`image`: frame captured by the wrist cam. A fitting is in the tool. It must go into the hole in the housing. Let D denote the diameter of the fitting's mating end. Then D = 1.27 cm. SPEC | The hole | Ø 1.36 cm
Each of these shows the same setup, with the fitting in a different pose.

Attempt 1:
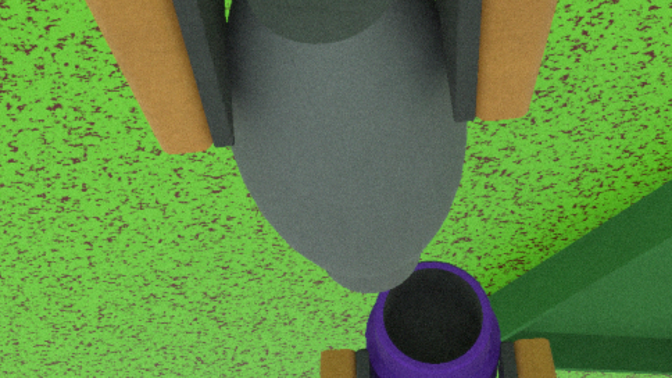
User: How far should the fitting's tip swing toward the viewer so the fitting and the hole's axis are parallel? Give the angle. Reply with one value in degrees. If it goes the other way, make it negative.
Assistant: -0.3
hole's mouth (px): (432, 315)
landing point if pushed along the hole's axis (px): (376, 319)

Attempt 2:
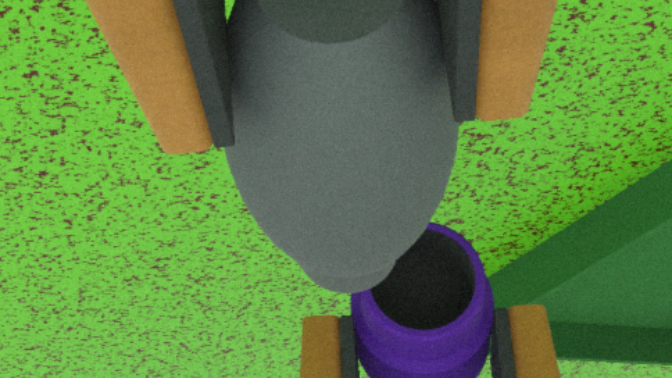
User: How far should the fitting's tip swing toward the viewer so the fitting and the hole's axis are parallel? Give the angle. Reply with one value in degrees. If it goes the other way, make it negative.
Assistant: -0.1
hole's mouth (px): (421, 278)
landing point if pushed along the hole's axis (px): (350, 280)

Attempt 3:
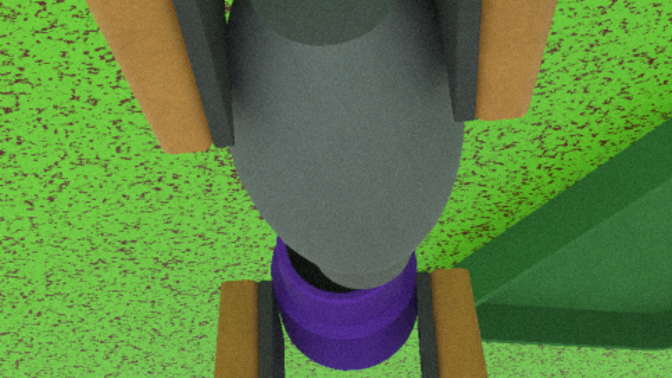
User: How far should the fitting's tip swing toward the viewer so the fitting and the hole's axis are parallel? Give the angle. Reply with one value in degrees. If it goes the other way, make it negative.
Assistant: +0.4
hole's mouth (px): (339, 241)
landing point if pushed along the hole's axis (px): (363, 253)

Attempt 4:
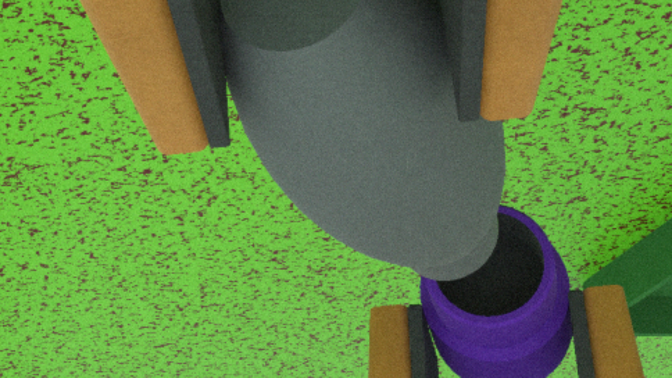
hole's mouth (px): (488, 263)
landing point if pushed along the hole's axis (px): (453, 252)
